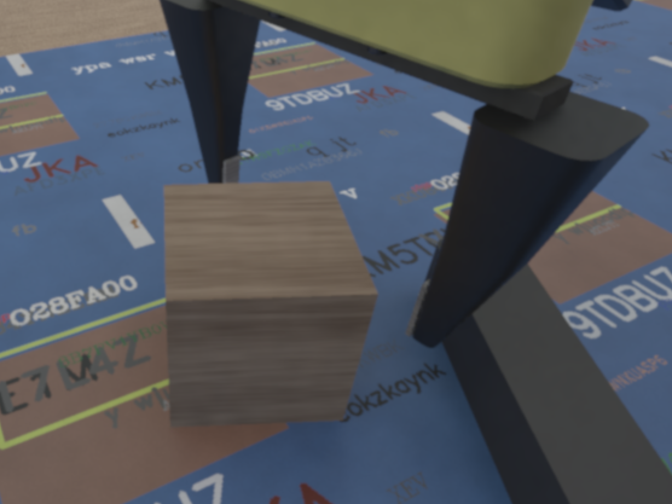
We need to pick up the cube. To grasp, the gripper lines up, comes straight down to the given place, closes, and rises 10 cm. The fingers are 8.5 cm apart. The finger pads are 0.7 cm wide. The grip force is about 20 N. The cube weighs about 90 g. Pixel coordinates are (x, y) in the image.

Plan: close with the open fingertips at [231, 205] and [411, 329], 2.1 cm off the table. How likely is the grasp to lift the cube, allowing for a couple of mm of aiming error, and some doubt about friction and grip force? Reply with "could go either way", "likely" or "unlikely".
unlikely
